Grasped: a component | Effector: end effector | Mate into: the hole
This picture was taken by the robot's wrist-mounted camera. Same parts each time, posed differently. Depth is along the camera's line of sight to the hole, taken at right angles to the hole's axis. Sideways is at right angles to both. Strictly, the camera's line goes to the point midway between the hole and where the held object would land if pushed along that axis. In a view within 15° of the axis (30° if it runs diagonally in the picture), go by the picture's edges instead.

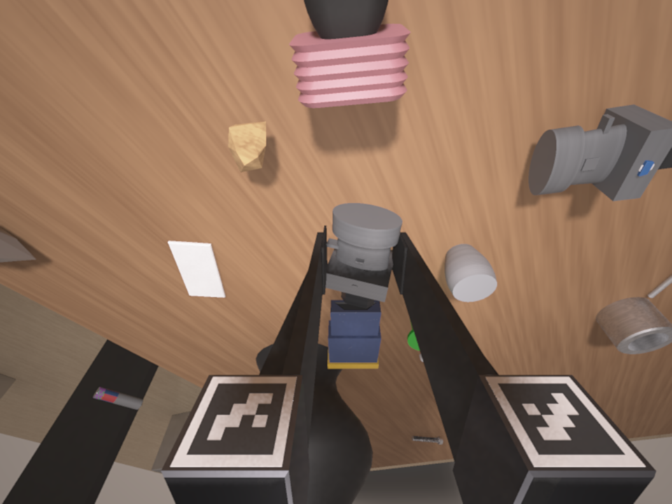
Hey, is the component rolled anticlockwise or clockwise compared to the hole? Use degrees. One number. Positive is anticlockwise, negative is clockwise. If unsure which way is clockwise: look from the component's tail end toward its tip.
-15.6
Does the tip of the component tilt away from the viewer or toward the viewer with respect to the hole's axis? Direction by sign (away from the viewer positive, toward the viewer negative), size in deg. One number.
+1.1
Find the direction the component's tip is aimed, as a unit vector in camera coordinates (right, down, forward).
[-0.04, 0.71, 0.70]

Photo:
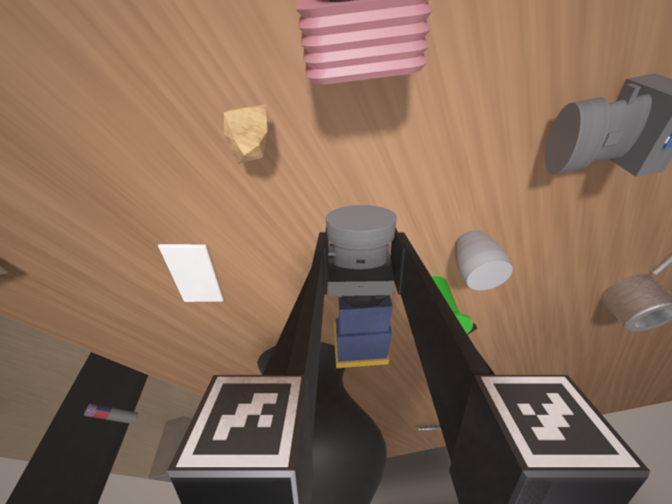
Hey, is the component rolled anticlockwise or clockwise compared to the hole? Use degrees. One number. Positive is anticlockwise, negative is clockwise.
-4.1
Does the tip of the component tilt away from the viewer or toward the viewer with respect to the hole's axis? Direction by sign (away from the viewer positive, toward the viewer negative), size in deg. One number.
+2.1
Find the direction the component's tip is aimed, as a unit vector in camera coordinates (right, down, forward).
[0.03, 0.69, 0.72]

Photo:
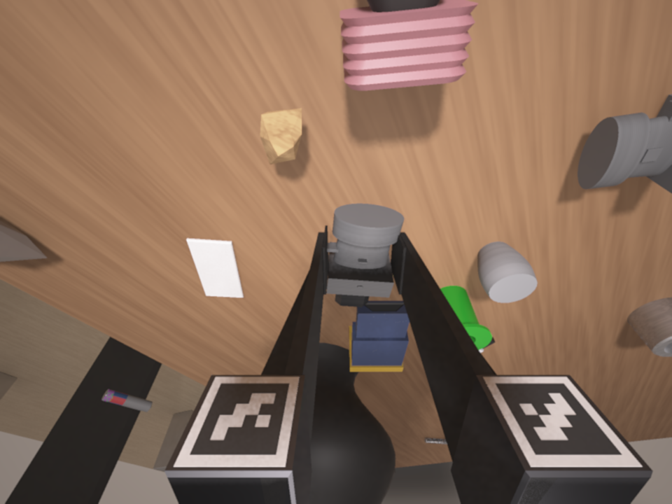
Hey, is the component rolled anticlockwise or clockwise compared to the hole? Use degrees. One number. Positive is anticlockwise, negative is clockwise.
0.0
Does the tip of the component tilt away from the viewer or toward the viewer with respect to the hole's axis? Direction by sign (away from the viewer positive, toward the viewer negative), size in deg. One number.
-0.9
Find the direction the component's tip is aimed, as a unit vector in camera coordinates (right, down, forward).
[-0.10, 0.72, 0.68]

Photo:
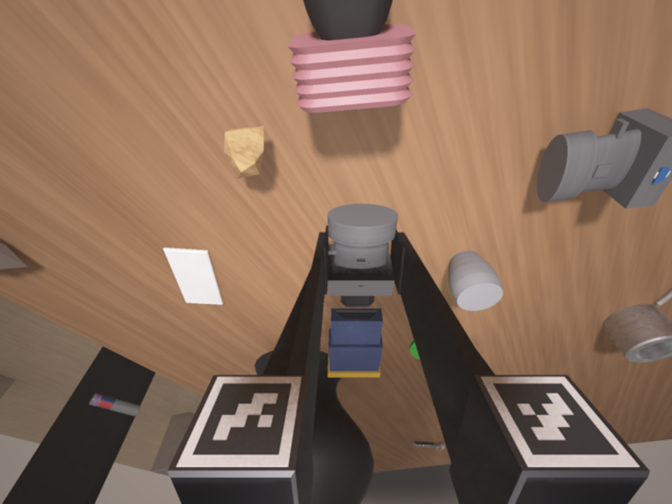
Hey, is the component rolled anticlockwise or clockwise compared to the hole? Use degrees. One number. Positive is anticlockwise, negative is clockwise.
0.0
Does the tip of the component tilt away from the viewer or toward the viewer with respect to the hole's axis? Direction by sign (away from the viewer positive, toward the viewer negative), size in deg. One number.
0.0
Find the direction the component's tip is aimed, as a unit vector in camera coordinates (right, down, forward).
[0.00, 0.73, 0.68]

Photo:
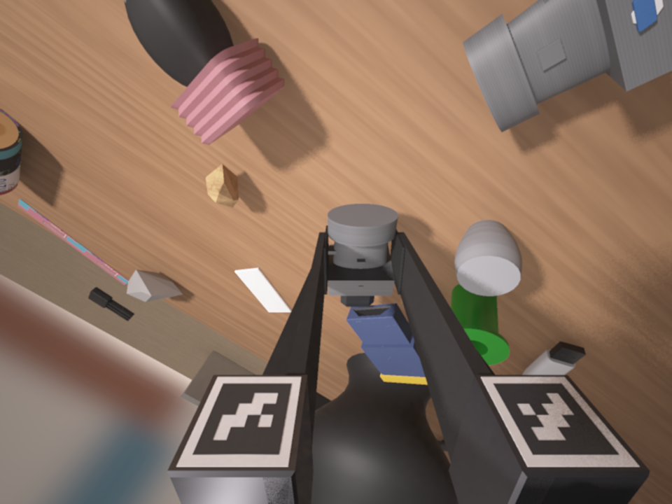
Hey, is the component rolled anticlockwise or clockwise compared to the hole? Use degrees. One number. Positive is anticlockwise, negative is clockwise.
+18.7
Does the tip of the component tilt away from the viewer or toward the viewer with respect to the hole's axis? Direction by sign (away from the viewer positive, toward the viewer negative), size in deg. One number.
+19.8
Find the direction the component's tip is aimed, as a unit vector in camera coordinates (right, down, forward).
[0.00, 0.73, 0.68]
